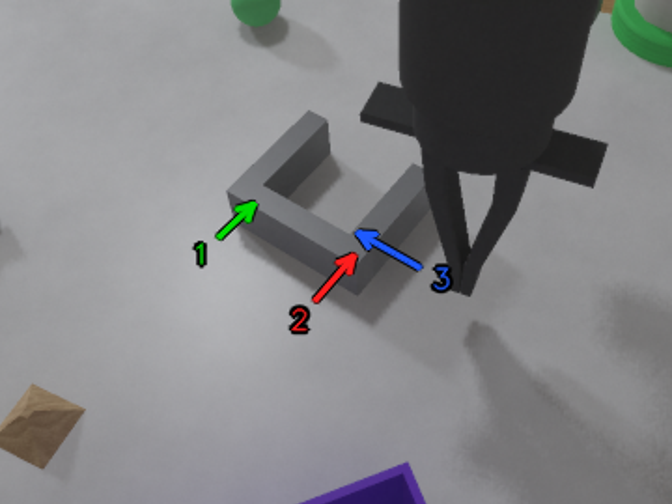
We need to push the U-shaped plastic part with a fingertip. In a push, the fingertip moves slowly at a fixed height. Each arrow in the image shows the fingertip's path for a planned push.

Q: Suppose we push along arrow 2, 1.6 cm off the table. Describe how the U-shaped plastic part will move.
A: It slides, and turns counterclockwise by about 15° (seen from above).
